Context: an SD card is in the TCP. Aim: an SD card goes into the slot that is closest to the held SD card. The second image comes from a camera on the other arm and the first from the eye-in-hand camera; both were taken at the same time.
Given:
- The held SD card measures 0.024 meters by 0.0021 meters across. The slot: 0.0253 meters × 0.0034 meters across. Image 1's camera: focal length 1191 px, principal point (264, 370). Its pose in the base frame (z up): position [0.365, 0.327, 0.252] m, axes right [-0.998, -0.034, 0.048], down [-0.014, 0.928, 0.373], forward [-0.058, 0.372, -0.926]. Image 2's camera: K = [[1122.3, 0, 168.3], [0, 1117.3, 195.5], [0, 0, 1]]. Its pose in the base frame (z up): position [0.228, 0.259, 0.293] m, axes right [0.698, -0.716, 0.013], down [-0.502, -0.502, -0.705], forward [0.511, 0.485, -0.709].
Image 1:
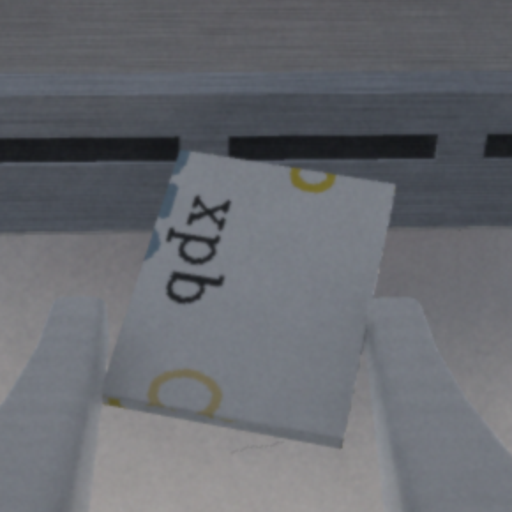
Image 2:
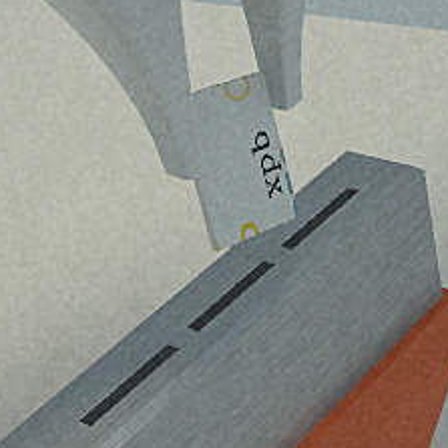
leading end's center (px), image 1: (287, 171)
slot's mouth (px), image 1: (333, 148)
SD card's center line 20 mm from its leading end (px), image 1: (247, 320)
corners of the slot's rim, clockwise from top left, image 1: (229, 137), (438, 135), (435, 159), (229, 161)
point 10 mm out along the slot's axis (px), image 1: (341, 194)
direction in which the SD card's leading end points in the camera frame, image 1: [0.21, -0.84, 0.50]
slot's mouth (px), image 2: (231, 294)
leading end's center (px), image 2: (257, 233)
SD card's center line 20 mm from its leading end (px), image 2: (233, 140)
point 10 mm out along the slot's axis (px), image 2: (221, 257)
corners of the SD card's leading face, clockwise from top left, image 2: (212, 251), (292, 216), (299, 215), (219, 251)
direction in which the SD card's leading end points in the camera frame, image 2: [0.26, 0.96, 0.14]
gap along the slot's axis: 13.4 mm
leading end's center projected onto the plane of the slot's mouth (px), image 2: (269, 283)
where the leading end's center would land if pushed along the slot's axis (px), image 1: (280, 110)
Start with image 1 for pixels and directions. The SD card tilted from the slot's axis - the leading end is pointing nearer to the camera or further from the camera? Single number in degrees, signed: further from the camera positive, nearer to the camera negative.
-15
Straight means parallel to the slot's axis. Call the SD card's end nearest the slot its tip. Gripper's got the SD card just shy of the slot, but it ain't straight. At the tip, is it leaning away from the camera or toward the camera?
Toward
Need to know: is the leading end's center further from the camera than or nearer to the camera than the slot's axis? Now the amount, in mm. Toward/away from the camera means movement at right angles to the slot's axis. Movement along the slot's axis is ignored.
nearer, 6.3 mm
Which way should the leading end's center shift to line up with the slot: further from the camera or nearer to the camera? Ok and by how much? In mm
further, 6.3 mm
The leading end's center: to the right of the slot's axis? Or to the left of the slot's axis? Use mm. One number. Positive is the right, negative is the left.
-5.7
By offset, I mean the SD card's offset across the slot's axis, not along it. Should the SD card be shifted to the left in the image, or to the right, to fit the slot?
It should be shifted to the right.
